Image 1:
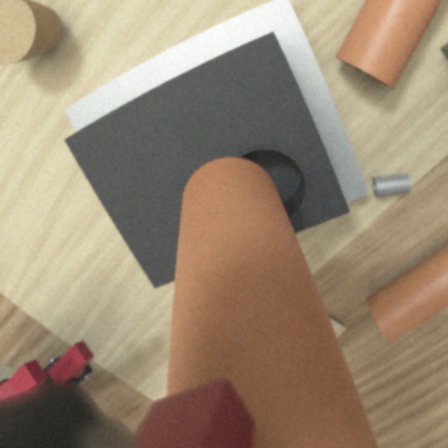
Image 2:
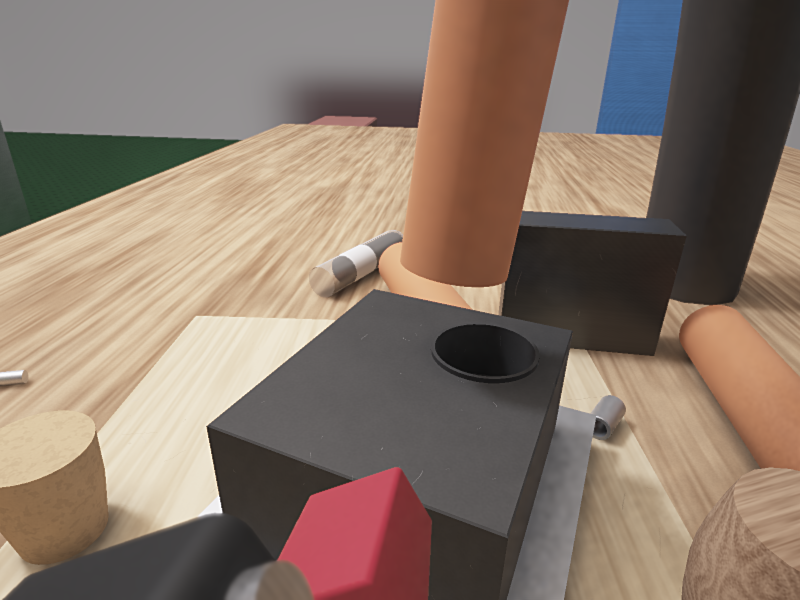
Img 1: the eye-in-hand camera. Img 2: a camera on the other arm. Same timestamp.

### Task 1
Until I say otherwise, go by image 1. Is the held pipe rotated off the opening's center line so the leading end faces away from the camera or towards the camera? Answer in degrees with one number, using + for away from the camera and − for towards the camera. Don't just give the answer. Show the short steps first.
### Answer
Leading end at (230,202)
50 mm back along its center line: (242,283)
If it were straight, that would be at (215,279)
The difference has a component of 2.9 px away from the camera
At about 3.55 px/mm, that's 2.9 / 3.55 = 0.8 mm
Its back end leans asin(0.8 / 50) = 1° that way, so its leading end points towards the camera
Answer: -1

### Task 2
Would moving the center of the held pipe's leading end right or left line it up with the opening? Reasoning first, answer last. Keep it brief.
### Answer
Leading end at (230,202), opening at (265,188)
Gap along the axis ≈ 30.4 mm
Pushed straight in, it lands at (235,175)
Its miss has a component of 30.6 px left
Scale that way ≈ 2.46 px/mm
Offset = 30.6 / 2.46 = 12.4 mm
Answer: right

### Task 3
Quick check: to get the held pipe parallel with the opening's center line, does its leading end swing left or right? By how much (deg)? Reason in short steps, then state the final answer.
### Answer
Leading end at (230,202)
50 mm back along its center line: (242,283)
If it were straight, that would be at (215,279)
The difference has a component of 26.9 px right
At about 4.18 px/mm, that's 26.9 / 4.18 = 6.4 mm
Its back end leans asin(6.4 / 50) = 7° that way, so its leading end points left
Answer: 7° right

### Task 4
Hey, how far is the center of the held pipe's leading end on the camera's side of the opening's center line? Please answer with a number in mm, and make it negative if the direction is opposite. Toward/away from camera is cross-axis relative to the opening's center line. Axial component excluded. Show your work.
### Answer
Image 1: leading end at (230,202), opening at (265,188)
Image 2: leading end at (453,267), opening at (484,348)
Let g be the gap along the axis, d the offset away from image 1's camera, and s the offset to the right in image 1
s ≈ -12.4 mm
In image 1 it looks 4.8 mm out along the axis: 0.33 g + 0.94 d + 0.1 s = 4.8
In image 2 it looks 23.0 mm out along the axis: 0.86 g - 0.34 d + 0.38 s = 23.0
Solving: g = 30.5 mm, d = -4.3 mm
Answer: 4.3

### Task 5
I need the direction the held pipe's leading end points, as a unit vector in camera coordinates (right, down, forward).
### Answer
[-0.08, -0.51, 0.86]

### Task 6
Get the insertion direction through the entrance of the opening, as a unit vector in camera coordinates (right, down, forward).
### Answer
[0.04, -0.49, 0.87]

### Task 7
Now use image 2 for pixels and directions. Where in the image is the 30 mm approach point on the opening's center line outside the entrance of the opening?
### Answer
(493,264)

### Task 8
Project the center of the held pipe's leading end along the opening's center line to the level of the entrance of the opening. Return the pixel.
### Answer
(447,353)

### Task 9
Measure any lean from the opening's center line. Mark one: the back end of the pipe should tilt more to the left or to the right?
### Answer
left
